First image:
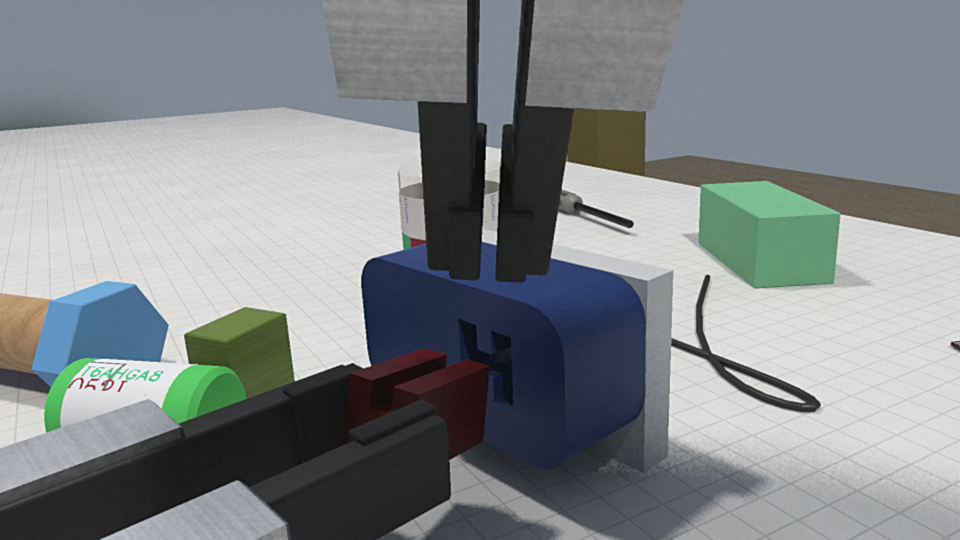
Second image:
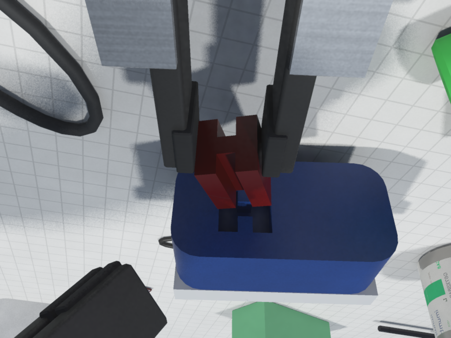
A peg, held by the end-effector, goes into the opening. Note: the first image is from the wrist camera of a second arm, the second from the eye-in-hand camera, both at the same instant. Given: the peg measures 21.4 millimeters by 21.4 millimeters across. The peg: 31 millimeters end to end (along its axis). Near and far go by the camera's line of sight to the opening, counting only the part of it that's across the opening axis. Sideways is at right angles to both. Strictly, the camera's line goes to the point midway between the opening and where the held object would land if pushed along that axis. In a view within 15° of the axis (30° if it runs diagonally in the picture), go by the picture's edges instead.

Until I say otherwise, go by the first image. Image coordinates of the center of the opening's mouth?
(485, 363)
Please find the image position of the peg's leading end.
(454, 394)
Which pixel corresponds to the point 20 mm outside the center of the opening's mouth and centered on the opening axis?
(430, 386)
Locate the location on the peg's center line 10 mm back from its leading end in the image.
(432, 403)
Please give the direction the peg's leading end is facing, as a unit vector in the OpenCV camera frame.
[0.54, -0.11, 0.83]
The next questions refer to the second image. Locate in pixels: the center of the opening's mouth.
(245, 208)
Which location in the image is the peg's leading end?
(244, 182)
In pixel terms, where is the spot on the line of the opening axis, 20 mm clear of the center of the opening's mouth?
(248, 181)
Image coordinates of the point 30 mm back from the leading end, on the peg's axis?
(227, 146)
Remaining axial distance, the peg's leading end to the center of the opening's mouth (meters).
0.0131 m
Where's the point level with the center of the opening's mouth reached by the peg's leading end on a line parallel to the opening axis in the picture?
(242, 199)
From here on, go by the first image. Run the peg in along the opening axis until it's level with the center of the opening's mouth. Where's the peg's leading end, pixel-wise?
(488, 378)
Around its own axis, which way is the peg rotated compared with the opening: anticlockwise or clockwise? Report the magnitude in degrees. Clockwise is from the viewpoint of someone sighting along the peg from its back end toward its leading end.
Clockwise, 1.2°
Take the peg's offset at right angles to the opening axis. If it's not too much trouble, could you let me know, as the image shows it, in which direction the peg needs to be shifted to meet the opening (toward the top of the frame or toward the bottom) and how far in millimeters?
Toward the top of the frame, 4.4 mm
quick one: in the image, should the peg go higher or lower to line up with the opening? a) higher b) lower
a
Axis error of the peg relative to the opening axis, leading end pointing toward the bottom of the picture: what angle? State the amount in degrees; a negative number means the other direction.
0.5
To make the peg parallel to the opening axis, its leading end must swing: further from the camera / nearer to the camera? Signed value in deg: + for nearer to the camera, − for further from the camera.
17.6
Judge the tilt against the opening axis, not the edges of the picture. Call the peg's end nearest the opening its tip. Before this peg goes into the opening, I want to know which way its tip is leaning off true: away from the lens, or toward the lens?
Away from the lens
